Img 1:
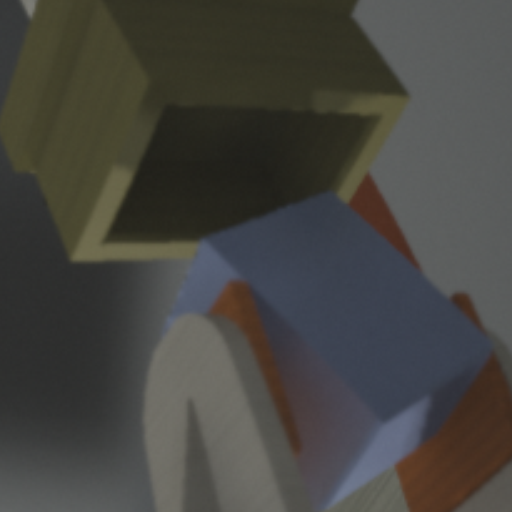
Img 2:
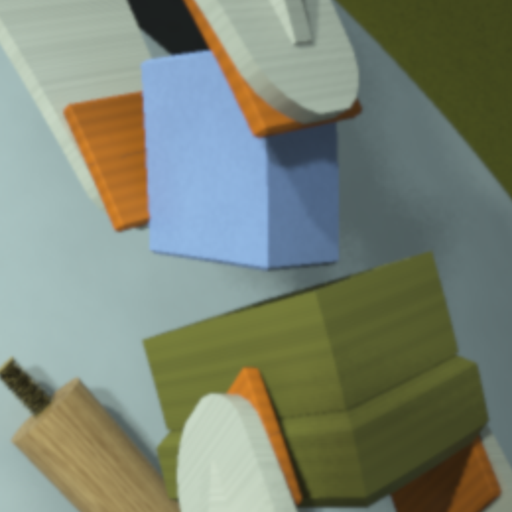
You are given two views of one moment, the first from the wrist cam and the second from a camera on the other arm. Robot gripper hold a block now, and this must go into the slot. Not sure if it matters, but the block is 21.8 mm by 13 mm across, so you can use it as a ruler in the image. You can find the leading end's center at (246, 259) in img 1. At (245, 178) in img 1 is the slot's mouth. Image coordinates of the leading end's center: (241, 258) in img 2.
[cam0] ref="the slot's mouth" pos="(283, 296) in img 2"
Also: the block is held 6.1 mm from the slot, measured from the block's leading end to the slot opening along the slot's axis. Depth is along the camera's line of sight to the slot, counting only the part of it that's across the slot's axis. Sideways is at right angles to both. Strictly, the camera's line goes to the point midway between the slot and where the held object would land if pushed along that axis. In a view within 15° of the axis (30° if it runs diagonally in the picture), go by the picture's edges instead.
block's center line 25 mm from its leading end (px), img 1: (412, 428)
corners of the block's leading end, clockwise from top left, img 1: (201, 238), (323, 192), (284, 276), (163, 328)
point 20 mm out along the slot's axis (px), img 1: (324, 335)
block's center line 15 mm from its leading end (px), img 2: (238, 137)
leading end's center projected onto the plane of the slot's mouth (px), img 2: (255, 306)
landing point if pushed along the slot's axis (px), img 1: (224, 215)
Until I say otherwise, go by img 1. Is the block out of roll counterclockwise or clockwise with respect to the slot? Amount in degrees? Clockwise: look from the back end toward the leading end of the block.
0 degrees
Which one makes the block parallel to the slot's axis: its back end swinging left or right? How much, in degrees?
left, 19 degrees
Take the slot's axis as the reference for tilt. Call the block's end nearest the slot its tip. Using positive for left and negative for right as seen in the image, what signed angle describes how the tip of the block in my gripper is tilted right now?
19°
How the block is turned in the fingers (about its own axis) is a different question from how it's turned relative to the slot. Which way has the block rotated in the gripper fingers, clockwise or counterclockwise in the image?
Counterclockwise
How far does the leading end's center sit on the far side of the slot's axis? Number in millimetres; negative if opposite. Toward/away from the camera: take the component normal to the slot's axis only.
4
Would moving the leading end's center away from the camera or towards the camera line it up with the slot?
towards
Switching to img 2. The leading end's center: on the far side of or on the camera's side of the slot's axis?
camera's side
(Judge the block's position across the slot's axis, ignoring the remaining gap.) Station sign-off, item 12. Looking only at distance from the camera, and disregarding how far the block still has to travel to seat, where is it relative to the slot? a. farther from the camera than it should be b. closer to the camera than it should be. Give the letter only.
b
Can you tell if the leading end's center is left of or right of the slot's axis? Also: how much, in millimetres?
left, 4 mm
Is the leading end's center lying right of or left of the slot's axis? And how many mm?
left, 4 mm
